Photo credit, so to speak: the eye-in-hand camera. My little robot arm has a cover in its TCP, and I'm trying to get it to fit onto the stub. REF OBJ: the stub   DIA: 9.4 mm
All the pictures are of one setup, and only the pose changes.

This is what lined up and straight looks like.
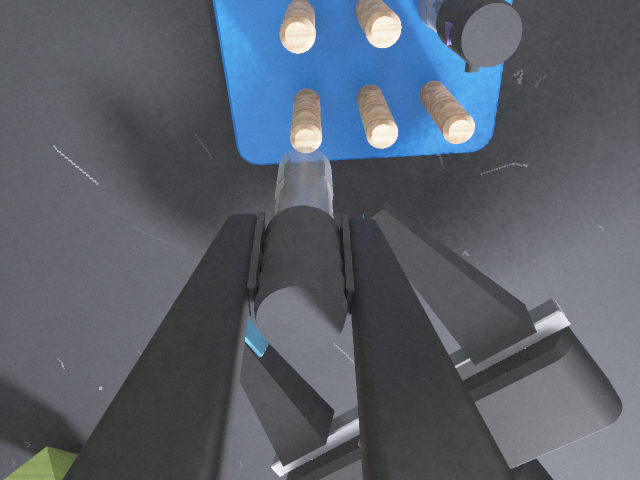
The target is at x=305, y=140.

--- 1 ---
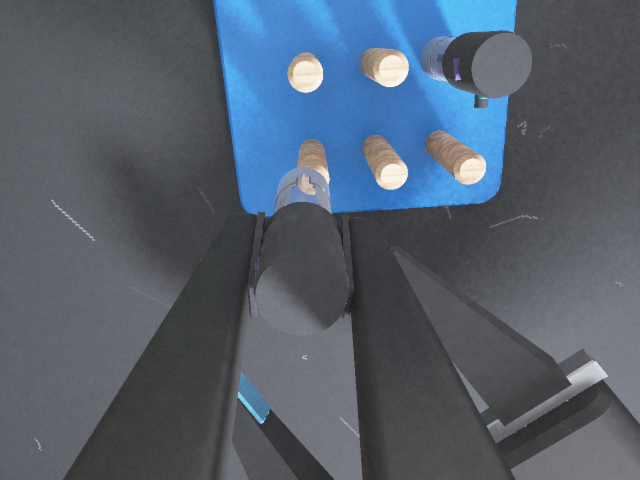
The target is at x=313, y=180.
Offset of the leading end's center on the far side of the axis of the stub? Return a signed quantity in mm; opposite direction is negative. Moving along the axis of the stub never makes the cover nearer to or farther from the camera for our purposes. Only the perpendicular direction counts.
-0.2
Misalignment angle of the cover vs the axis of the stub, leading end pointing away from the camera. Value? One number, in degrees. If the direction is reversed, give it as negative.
0
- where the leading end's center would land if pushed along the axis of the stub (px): x=303, y=179

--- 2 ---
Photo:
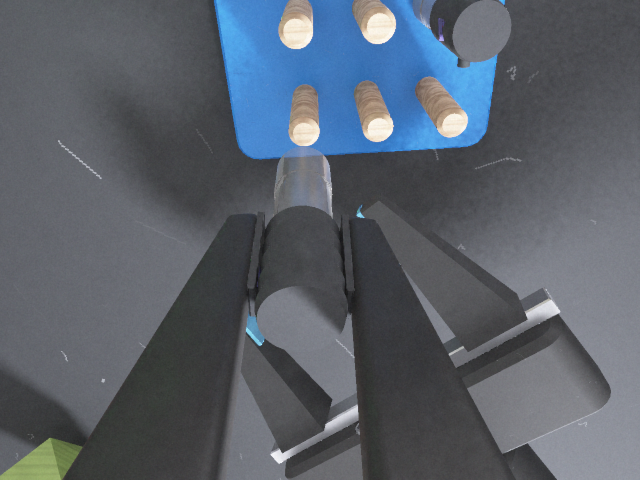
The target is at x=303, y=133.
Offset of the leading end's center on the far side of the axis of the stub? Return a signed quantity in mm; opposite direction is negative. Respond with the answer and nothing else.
0.0
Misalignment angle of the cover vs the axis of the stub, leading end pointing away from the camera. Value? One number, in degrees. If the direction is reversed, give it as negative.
0
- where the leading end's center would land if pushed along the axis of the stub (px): x=304, y=133

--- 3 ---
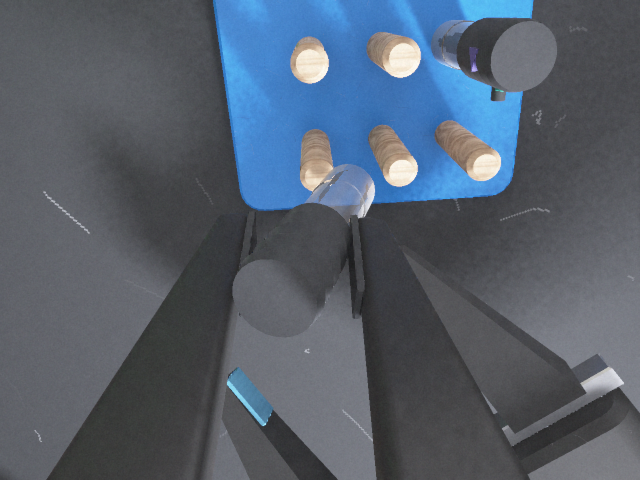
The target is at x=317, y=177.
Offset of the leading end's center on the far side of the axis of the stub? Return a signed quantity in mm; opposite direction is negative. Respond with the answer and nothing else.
2.4
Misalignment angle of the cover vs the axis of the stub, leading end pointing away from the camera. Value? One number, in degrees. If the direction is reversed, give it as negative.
3
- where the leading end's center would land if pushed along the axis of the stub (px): x=347, y=181

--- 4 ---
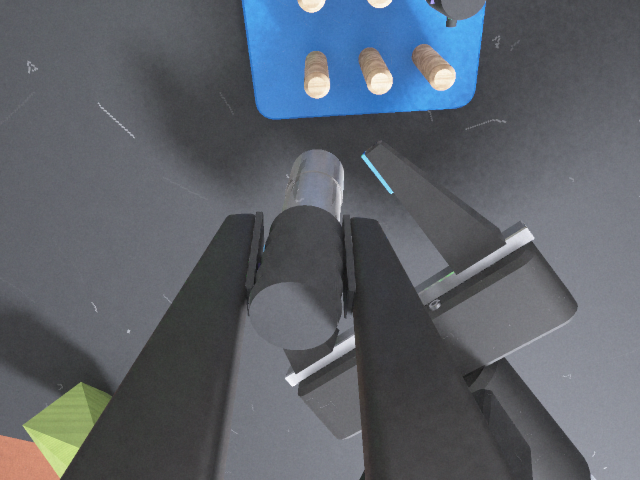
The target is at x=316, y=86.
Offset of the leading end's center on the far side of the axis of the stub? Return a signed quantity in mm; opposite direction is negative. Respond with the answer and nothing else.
5.7
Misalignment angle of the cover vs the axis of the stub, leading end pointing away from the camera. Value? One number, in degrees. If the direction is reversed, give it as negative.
1
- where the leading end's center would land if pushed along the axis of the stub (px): x=316, y=102

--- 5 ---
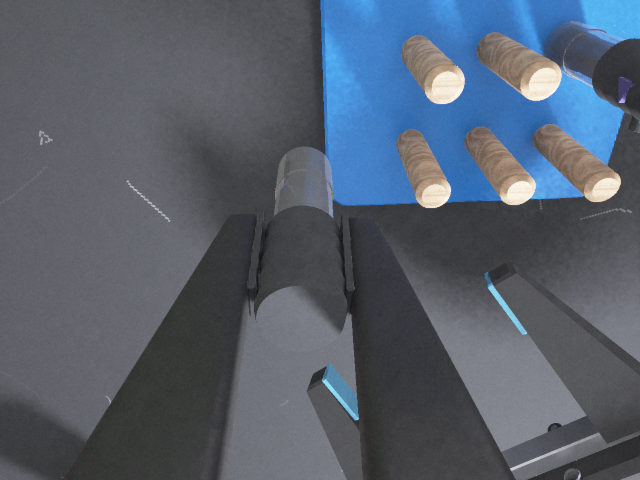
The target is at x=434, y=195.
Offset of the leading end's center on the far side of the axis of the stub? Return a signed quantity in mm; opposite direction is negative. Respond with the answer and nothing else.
-15.6
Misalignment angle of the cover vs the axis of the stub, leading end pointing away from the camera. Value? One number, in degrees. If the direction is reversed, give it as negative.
0
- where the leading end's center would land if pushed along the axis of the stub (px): x=304, y=170

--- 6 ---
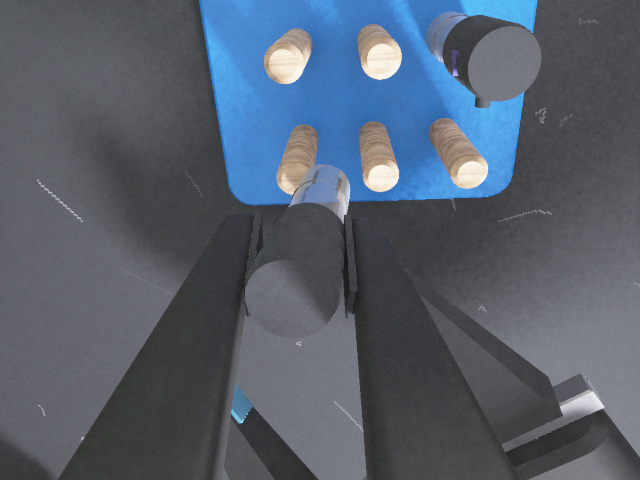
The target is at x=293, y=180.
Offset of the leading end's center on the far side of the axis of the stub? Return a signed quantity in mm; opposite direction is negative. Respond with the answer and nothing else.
0.6
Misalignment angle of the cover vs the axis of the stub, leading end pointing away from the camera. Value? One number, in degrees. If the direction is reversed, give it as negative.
4
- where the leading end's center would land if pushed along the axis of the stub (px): x=324, y=188

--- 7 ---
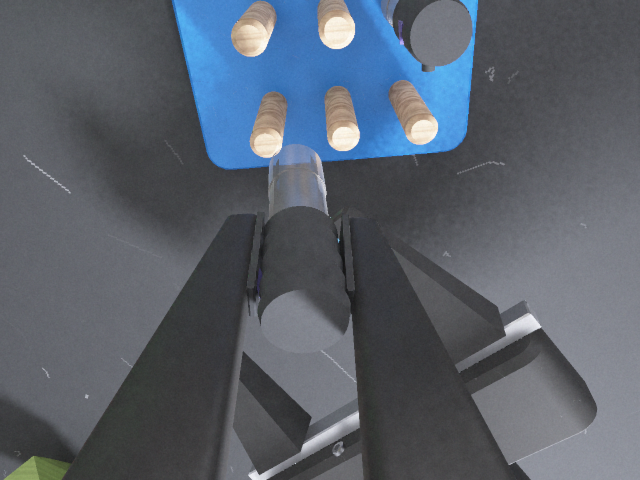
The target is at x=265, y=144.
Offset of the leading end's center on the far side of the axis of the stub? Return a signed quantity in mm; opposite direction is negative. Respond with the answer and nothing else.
-2.6
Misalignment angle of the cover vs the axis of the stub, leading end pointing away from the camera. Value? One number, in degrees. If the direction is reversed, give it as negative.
-1
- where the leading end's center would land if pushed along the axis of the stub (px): x=297, y=141
